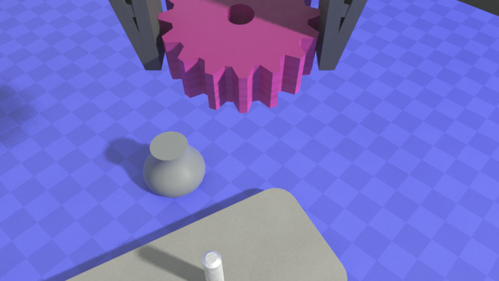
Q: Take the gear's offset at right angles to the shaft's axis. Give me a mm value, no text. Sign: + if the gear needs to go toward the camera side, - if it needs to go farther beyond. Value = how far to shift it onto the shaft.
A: 26.3
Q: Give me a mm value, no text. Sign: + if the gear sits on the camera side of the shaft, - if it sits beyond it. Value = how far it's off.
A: -26.3
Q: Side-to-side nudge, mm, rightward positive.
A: -14.0 mm
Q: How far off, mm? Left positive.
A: -14.0 mm
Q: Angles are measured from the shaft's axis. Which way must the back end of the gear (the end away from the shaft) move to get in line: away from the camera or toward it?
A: Away from the camera
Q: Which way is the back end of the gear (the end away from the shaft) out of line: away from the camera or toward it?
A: Toward it
